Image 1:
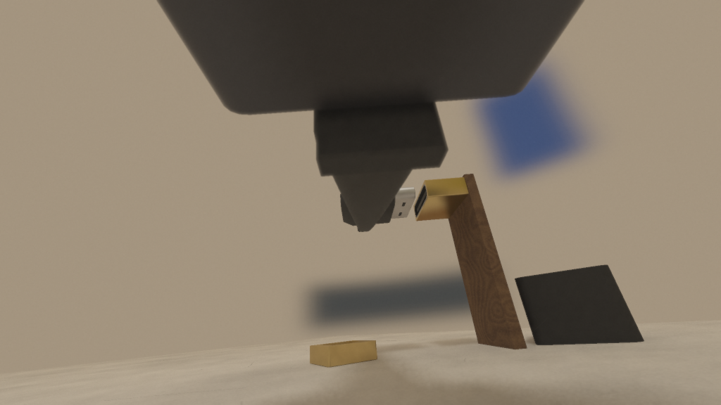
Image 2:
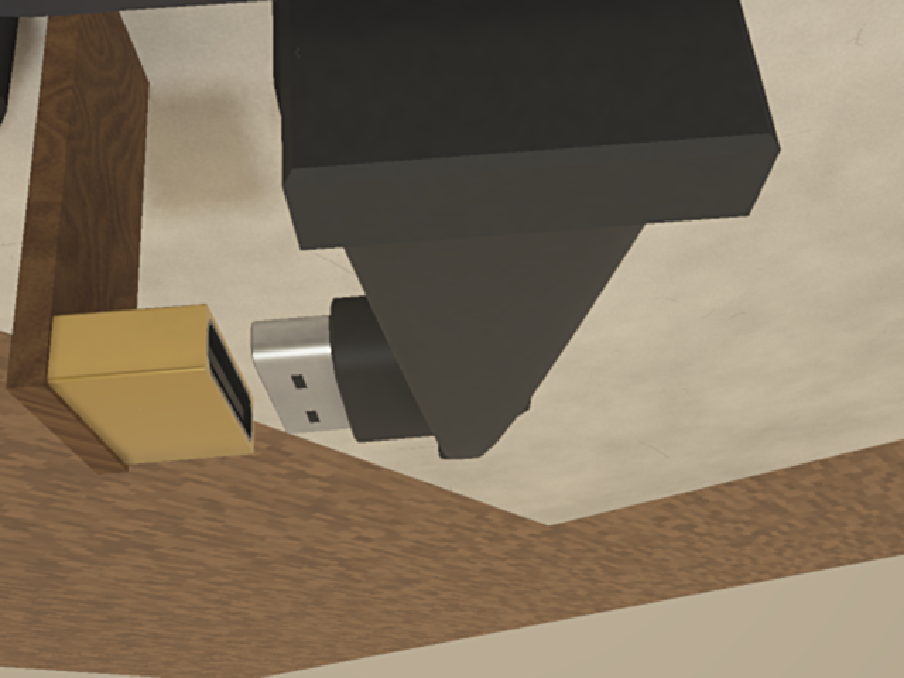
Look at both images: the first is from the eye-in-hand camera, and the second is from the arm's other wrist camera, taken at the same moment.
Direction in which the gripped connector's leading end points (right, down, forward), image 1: [1.00, -0.08, 0.04]
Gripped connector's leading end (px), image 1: (409,203)
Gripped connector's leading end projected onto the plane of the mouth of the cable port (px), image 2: (232,385)
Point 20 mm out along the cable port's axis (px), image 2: (353,375)

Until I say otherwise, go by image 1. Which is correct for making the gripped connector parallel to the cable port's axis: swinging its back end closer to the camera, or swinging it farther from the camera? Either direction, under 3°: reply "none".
none

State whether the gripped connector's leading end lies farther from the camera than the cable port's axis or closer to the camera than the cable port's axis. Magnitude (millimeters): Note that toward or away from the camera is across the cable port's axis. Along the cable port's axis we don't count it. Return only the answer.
0.0 mm

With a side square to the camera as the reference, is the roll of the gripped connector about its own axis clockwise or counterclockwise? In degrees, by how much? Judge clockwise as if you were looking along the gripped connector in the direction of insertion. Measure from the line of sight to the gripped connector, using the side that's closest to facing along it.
Counterclockwise, 24°
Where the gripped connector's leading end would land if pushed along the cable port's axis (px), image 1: (420,202)
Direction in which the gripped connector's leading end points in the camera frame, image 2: [-1.00, 0.09, -0.02]
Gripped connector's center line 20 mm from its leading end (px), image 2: (392,371)

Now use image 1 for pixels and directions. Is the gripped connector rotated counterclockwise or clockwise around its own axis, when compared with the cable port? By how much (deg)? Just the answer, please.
0°
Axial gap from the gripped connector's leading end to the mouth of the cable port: 6.4 mm
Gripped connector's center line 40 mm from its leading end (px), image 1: (346,208)
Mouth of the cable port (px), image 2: (232,385)
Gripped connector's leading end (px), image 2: (271,381)

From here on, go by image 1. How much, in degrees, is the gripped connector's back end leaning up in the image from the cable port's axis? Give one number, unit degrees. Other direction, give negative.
0
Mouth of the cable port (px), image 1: (420,202)
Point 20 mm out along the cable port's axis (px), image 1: (388,204)

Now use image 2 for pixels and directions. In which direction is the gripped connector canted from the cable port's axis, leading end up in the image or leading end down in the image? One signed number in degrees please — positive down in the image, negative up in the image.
0

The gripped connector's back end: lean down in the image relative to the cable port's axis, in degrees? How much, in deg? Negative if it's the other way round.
0
